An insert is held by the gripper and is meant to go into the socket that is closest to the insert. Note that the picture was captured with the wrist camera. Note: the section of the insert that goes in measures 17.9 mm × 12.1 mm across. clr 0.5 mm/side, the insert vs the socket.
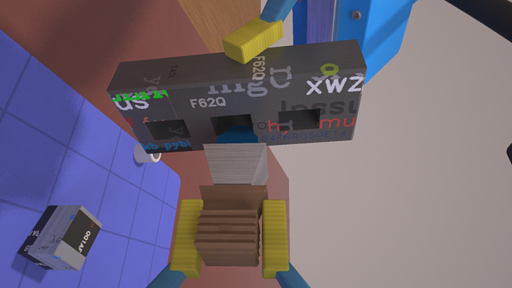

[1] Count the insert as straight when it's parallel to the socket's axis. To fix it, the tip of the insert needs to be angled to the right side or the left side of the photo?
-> It needs to be angled to the left side.
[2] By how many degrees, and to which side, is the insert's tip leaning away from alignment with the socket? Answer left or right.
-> 2 degrees, right
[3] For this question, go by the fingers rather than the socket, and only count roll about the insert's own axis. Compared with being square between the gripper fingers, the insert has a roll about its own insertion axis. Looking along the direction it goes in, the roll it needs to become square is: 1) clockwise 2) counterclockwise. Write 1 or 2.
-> 1
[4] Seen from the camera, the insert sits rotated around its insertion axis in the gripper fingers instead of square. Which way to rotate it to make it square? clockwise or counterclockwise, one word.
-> clockwise
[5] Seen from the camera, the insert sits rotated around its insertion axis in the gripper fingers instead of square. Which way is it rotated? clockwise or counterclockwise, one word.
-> counterclockwise
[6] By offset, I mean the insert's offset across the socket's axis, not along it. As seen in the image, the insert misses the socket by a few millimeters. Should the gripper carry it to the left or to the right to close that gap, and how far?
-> To the left, 4.1 mm
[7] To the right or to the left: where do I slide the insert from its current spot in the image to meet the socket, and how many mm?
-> To the left, 4.1 mm
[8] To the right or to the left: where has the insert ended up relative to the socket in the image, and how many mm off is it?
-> To the right, 4.1 mm
